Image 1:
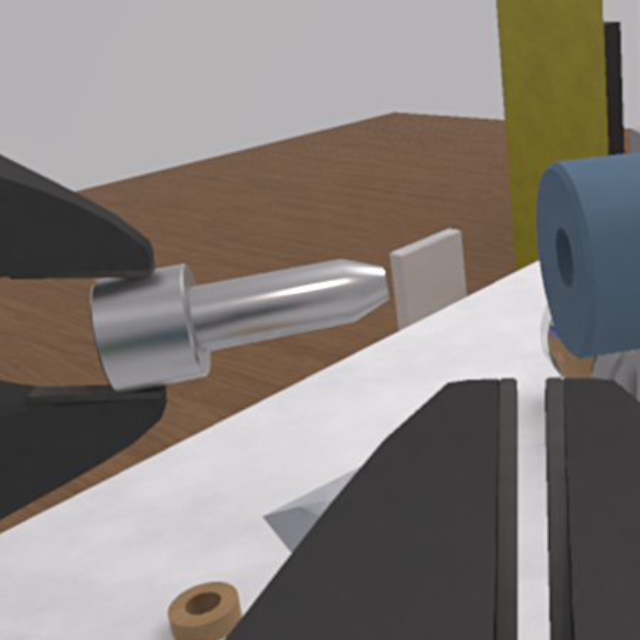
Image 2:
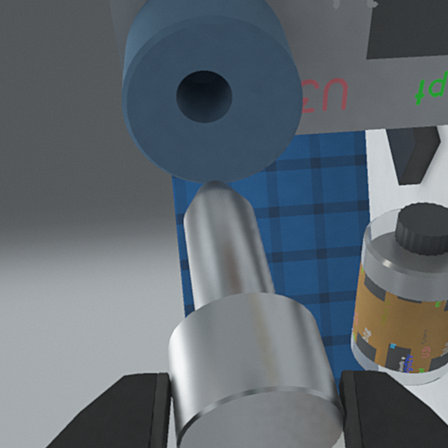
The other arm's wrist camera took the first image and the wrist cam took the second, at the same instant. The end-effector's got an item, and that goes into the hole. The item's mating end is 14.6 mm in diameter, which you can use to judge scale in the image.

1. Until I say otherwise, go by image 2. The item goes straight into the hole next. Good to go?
Not yet. Swing the item's tail end 3° to the left, pivoting on its tip. Then push it straight in.
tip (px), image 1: [385, 282]
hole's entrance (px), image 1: [564, 257]
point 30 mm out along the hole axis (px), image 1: [441, 275]
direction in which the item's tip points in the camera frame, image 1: [0.96, -0.19, 0.21]
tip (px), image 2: [214, 195]
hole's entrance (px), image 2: [204, 97]
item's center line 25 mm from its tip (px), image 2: [230, 274]
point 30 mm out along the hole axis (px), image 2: [211, 161]
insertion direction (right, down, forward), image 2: [-0.12, -0.72, 0.68]
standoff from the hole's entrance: 43.1 mm
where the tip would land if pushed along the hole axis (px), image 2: [204, 97]
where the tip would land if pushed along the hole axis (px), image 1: [564, 257]

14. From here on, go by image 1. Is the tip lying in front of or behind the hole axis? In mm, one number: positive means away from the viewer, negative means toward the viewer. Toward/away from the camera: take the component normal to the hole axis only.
0.0
